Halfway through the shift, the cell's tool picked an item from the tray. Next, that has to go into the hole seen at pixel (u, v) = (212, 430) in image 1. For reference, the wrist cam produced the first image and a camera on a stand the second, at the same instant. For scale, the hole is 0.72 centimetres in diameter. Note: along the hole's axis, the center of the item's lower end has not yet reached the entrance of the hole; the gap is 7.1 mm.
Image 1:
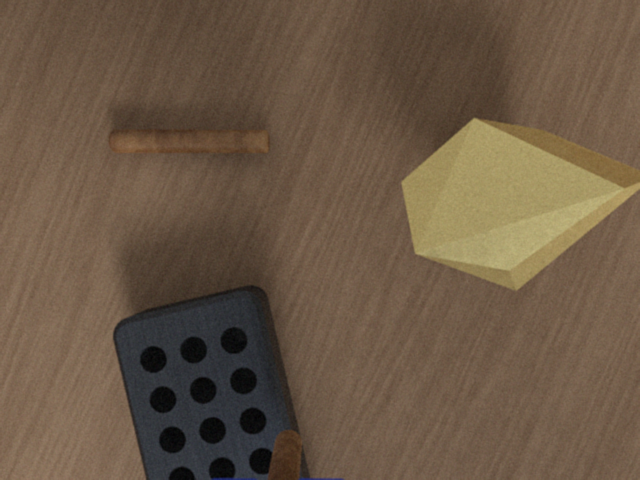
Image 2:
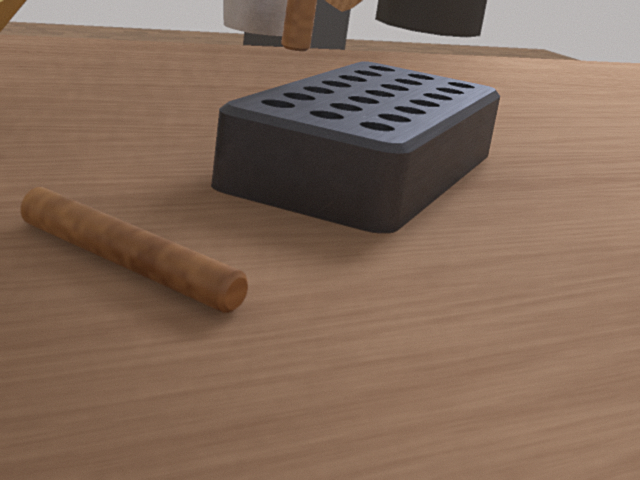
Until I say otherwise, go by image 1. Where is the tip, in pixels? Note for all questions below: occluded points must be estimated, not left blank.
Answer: (288,441)
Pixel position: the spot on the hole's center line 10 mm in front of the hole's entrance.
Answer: (204,445)
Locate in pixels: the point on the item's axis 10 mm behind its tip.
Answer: (286,459)
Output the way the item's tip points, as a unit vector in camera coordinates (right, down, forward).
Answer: [0.00, -0.02, 1.00]
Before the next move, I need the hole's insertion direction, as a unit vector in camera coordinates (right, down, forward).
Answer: [0.00, 0.00, 1.00]
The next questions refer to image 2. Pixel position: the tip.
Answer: (295,49)
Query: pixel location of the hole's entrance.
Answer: (363,99)
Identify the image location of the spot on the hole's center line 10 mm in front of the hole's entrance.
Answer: (370,55)
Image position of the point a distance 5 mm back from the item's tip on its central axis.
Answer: (298,27)
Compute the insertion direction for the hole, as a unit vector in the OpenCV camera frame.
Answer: [-0.14, 0.93, 0.34]
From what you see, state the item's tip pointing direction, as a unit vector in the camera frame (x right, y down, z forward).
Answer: [-0.15, 0.94, 0.32]
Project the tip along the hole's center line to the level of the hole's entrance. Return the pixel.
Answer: (291,79)
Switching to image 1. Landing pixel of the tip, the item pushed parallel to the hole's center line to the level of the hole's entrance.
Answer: (290,430)
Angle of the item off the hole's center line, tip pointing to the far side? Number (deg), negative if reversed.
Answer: -1
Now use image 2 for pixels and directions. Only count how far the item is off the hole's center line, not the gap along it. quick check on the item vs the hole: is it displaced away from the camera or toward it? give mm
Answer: away from the camera, 11.6 mm
